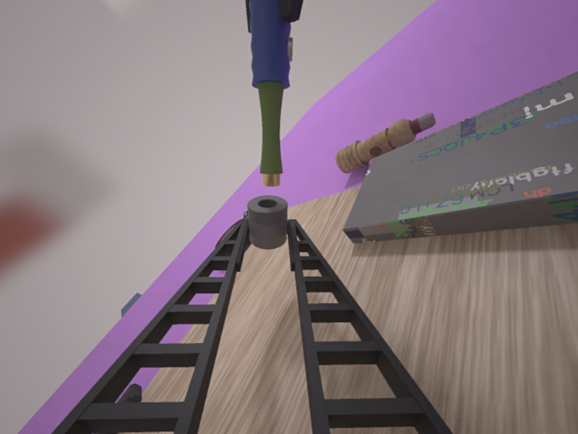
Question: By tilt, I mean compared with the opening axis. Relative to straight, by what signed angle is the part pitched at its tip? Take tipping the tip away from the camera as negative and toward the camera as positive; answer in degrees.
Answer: +10°

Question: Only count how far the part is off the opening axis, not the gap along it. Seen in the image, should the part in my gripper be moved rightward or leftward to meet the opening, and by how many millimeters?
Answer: Leftward, 2.3 mm

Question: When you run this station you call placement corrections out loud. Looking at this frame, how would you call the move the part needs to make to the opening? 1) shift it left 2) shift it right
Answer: 1

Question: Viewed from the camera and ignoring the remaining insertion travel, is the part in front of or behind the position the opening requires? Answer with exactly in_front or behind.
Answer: behind

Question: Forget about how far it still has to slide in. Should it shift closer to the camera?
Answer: Yes

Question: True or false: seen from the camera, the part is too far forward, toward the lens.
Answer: False
